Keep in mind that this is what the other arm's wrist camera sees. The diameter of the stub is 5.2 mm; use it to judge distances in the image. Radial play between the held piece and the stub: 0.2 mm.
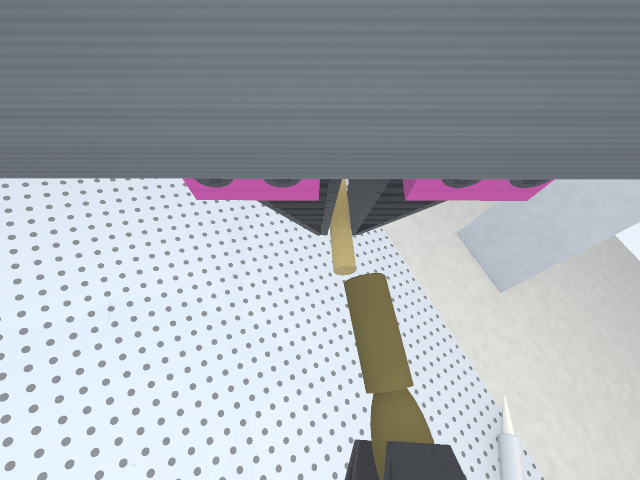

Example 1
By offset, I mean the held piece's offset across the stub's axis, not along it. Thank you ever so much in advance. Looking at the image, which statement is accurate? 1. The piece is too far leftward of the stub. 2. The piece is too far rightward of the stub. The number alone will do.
2

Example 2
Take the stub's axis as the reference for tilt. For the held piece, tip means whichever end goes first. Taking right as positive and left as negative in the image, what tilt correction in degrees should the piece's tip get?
6°

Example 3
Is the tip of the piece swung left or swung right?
It's swung left.

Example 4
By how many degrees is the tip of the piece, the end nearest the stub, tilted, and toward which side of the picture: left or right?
6° to the left

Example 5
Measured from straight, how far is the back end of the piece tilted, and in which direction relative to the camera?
9°, away from the camera

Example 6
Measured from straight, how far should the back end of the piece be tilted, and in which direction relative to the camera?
9°, toward the camera

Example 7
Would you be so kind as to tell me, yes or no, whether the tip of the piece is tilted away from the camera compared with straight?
No

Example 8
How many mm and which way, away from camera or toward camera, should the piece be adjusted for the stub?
3.7 mm toward the camera.
